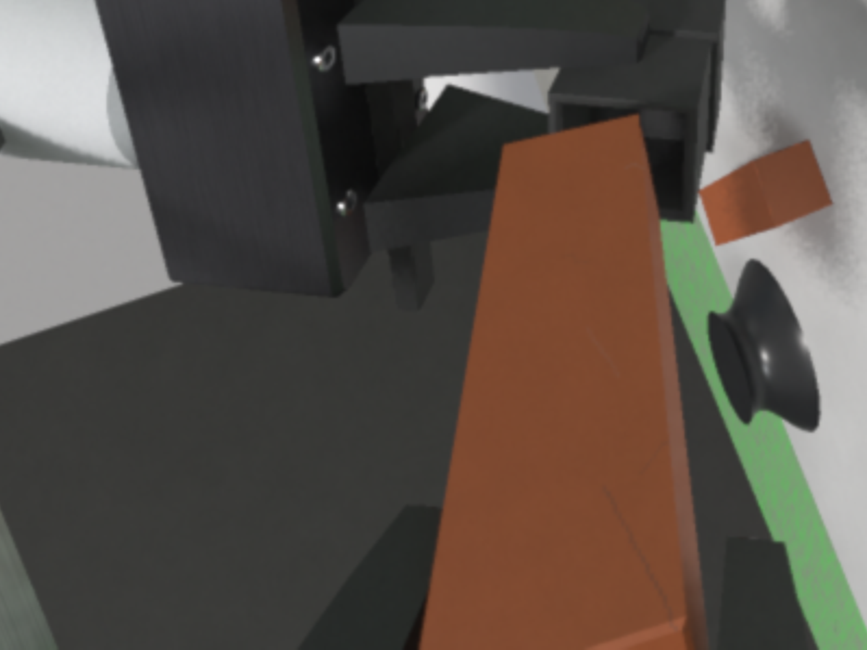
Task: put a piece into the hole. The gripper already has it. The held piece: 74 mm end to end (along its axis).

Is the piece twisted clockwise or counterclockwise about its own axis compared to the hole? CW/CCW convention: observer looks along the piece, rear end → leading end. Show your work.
Across its leading end, its midline runs from (522, 197) to (646, 167)
Matched to the hole, that would run from (520, 187) to (646, 177)
So it's rolled about 11° counterclockwise
So: Counterclockwise

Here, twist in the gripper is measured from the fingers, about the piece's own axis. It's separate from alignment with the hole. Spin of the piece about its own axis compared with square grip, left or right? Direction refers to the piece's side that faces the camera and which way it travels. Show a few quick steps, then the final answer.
Across its leading end, its midline runs from (522, 197) to (646, 167)
Square in the fingers, that would run from (520, 186) to (646, 177)
So it's rolled about 11° left
So: Left

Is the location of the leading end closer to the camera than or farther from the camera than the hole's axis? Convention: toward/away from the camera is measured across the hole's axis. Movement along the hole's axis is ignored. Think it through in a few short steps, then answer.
Leading end at (584, 182), hole at (622, 161)
Gap along the axis ≈ 13.2 mm
Pushed straight in, it lands at (603, 130)
Its miss has a component of 23.9 px closer to the camera
Scale that way ≈ 4.29 px/mm
Offset = 23.9 / 4.29 = 5.6 mm
So: Closer

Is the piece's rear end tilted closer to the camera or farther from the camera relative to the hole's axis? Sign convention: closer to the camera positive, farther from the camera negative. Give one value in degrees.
9

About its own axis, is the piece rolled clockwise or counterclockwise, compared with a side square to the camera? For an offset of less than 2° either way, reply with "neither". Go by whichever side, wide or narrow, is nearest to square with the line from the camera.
Counterclockwise

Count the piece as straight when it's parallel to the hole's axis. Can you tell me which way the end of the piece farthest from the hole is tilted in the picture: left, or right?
Right

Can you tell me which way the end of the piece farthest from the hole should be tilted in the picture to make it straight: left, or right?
Left

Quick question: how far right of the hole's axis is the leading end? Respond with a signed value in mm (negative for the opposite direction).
-5.2

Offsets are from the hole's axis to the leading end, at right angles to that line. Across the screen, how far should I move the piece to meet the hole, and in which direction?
5.2 mm to the right
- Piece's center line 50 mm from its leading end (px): (581, 471)
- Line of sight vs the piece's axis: 37°
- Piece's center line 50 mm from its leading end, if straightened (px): (470, 502)
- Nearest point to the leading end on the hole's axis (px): (606, 214)
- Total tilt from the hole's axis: 15°
